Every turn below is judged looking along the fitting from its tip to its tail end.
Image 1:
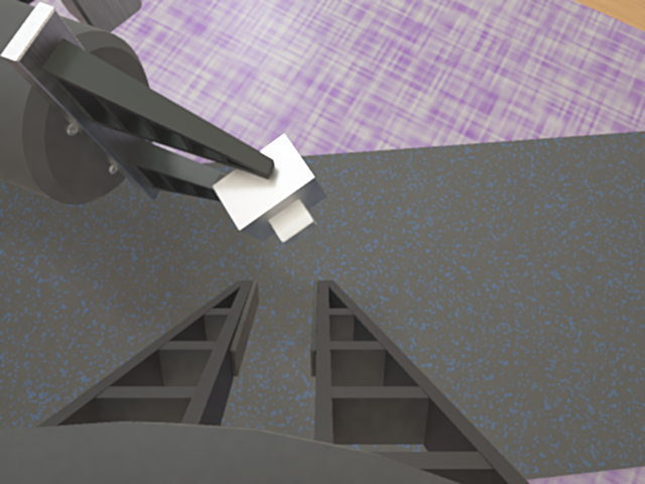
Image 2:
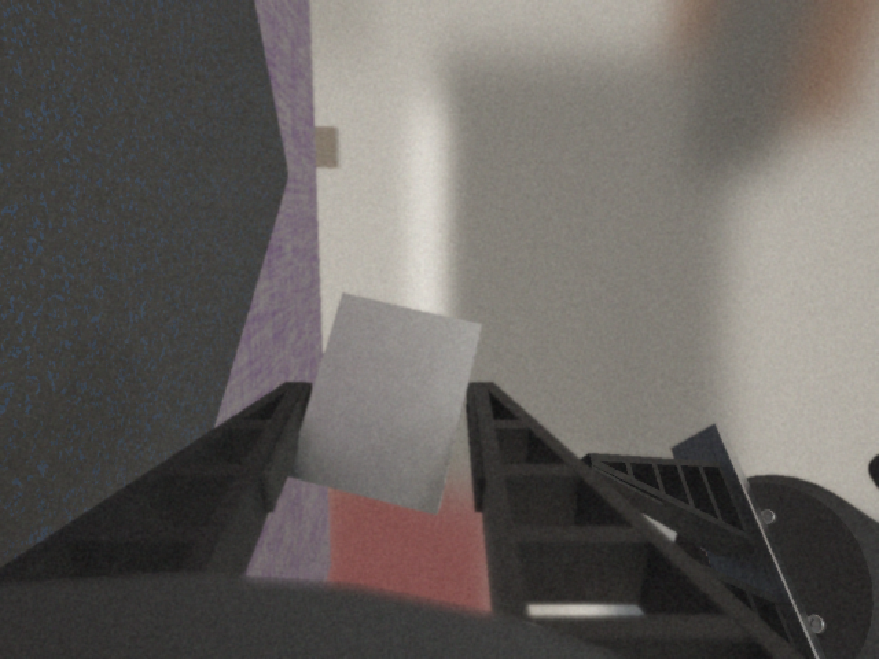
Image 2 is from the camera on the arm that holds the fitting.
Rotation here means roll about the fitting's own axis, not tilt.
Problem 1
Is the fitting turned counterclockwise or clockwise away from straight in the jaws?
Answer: Counterclockwise
